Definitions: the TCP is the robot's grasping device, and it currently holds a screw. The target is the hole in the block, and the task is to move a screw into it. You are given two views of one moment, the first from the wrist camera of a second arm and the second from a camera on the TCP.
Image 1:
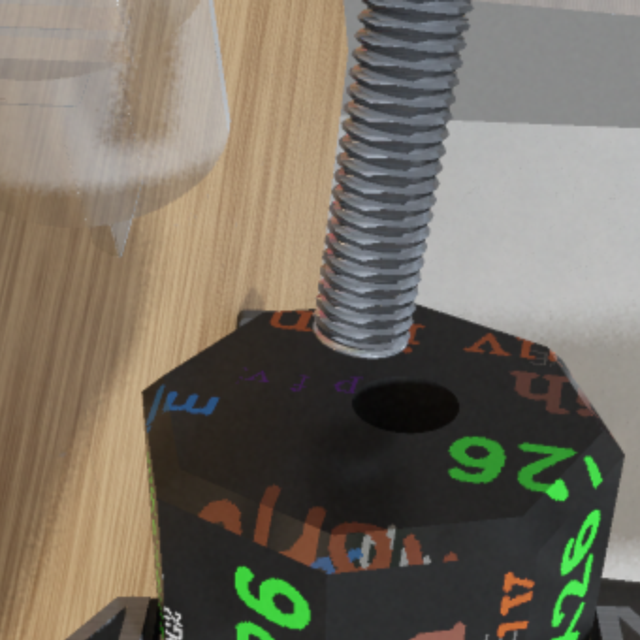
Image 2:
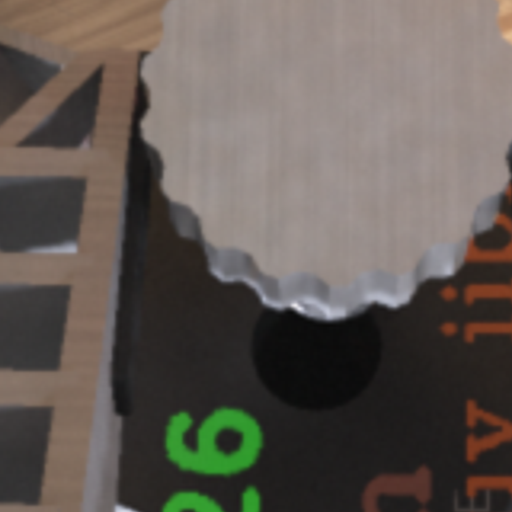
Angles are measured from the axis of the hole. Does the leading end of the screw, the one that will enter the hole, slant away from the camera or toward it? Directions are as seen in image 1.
toward
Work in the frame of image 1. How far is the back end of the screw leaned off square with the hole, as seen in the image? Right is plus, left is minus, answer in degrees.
7°
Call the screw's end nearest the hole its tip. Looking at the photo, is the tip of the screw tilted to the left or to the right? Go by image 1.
To the left.
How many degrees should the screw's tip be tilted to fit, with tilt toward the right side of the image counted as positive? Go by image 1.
7°
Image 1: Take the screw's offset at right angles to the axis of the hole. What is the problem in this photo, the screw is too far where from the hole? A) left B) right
A
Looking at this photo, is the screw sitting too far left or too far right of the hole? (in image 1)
It's sitting too far left.
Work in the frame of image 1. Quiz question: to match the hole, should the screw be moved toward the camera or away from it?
Toward it
